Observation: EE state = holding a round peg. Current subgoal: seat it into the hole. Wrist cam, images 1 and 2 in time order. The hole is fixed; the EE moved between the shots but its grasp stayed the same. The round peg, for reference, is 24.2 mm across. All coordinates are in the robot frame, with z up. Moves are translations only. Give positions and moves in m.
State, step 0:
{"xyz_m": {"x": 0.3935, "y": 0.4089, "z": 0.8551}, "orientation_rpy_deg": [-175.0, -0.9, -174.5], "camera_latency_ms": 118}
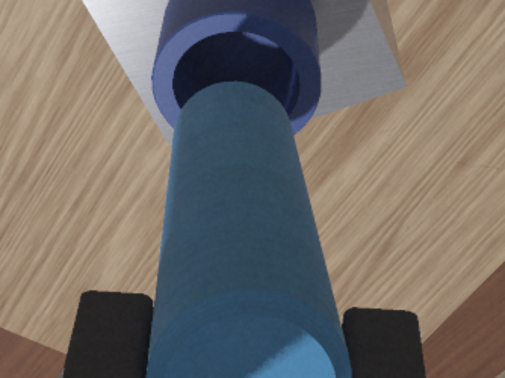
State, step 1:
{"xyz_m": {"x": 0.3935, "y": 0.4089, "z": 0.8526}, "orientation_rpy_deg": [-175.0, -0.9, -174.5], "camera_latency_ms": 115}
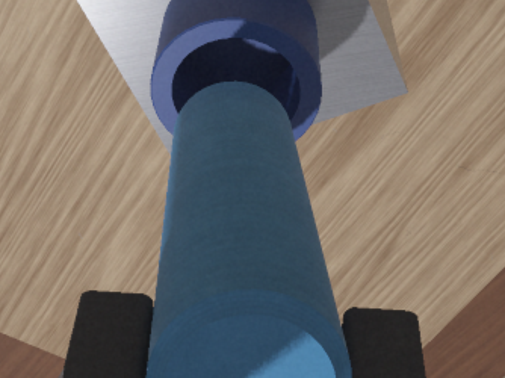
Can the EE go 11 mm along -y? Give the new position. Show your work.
Now at {"x": 0.3935, "y": 0.4089, "z": 0.8526}
Move by {"x": 0.0000, "y": -0.0110, "z": 0.0000}
x: 0.3935 + 0.0000 = 0.3935
y: 0.4089 - 0.0110 = 0.3979
z: 0.8526 + 0.0000 = 0.8526
Final answer: {"x": 0.3935, "y": 0.3979, "z": 0.8526}

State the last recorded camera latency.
115 ms

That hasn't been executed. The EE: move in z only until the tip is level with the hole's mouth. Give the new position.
{"x": 0.3935, "y": 0.4089, "z": 0.8457}

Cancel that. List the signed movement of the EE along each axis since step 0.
{"x": 0.0000, "y": 0.0000, "z": -0.0025}
